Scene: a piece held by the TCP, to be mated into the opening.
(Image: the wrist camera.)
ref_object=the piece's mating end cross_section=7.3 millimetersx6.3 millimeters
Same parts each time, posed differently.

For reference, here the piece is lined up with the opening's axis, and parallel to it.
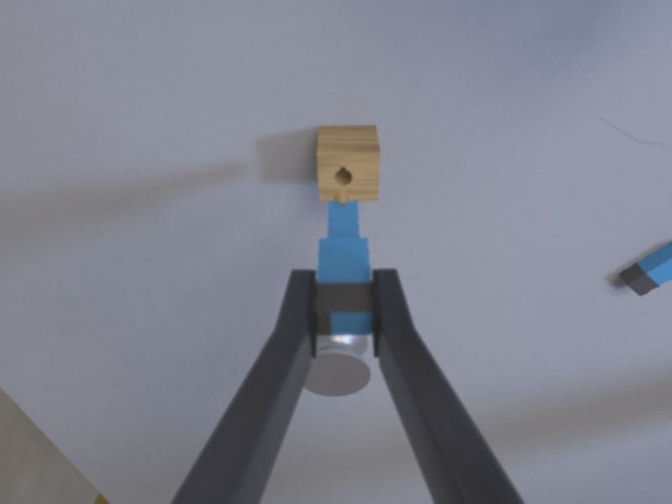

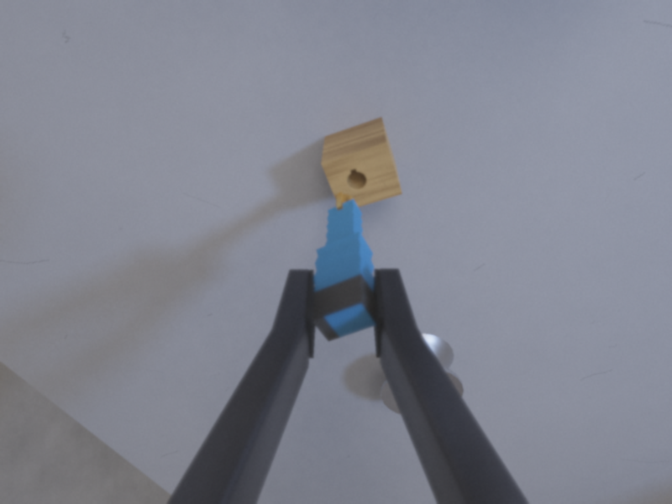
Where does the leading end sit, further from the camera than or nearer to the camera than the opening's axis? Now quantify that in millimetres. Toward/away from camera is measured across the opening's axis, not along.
6 mm further
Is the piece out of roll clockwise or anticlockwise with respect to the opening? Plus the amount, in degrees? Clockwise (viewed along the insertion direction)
8.3 degrees anticlockwise
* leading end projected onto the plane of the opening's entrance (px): (344, 197)

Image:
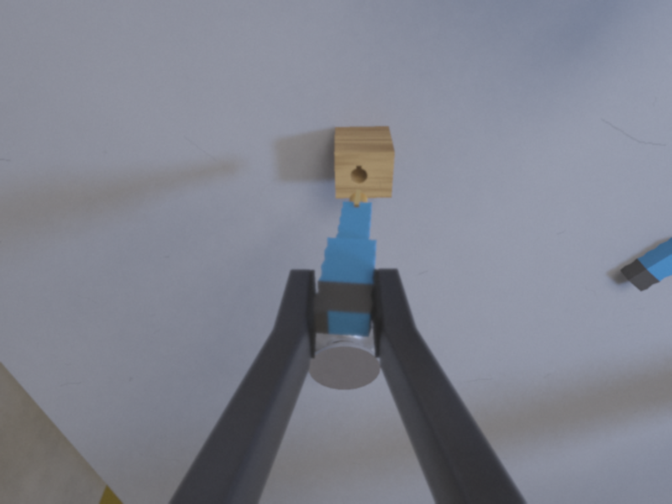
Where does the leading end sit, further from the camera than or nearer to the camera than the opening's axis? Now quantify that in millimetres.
3 mm nearer
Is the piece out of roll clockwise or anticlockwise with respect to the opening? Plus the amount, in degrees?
0.0 degrees
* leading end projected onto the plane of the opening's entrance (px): (356, 169)

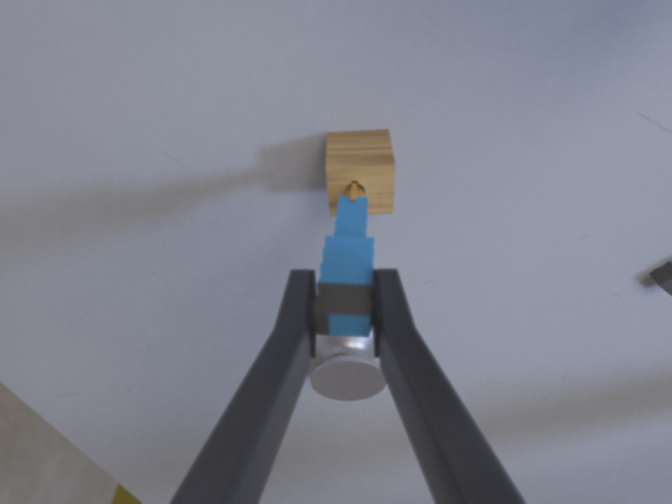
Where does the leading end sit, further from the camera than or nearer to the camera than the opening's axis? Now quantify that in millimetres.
0 mm
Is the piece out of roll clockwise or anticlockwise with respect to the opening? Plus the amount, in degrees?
2.0 degrees clockwise
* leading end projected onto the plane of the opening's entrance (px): (354, 192)

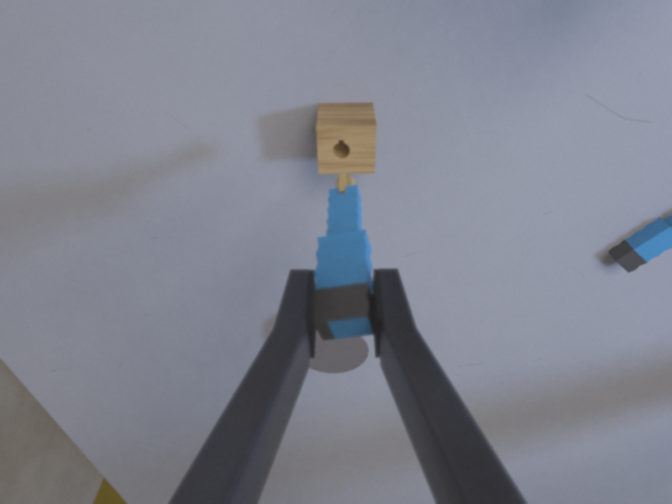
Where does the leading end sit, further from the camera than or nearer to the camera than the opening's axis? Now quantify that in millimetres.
3 mm nearer
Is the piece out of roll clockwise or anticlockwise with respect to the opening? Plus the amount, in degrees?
13.0 degrees anticlockwise
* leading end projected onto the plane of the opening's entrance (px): (344, 144)

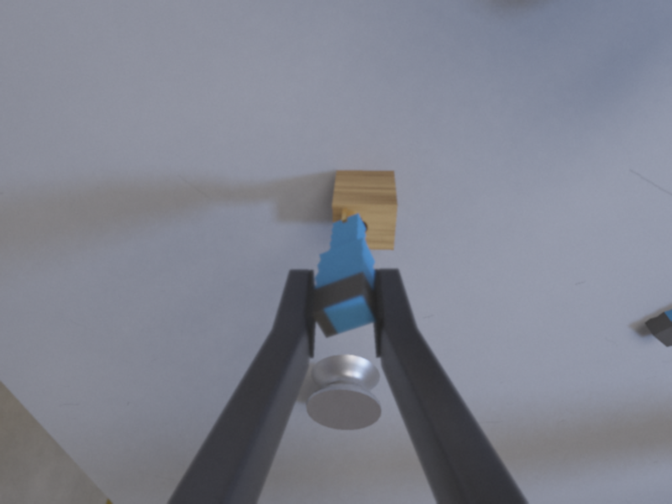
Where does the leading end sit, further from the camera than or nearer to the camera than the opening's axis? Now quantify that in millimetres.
5 mm nearer
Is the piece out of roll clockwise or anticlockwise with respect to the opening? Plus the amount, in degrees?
24.7 degrees anticlockwise
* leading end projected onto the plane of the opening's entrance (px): (349, 216)

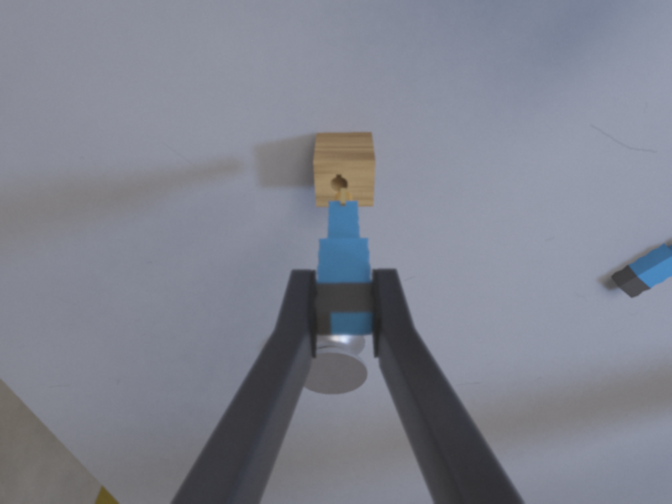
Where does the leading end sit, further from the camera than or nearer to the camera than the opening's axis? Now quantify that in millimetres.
4 mm nearer
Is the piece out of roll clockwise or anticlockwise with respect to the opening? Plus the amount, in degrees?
0.0 degrees
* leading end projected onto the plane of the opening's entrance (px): (343, 175)

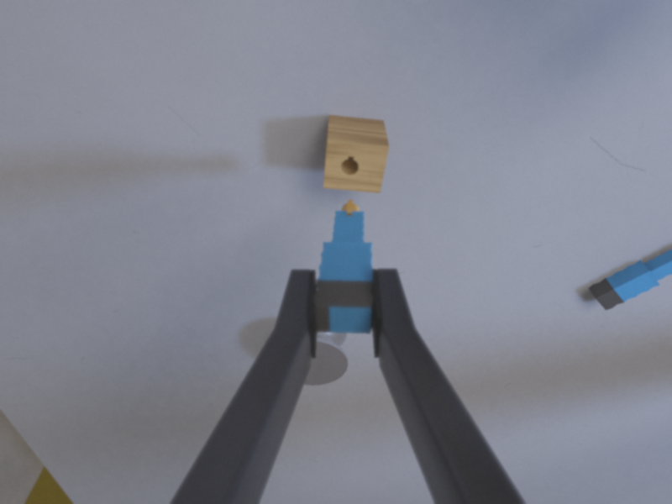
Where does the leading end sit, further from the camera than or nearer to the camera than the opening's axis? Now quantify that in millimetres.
6 mm further
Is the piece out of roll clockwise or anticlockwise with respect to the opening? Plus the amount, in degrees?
6.9 degrees anticlockwise
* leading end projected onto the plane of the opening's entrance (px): (349, 181)
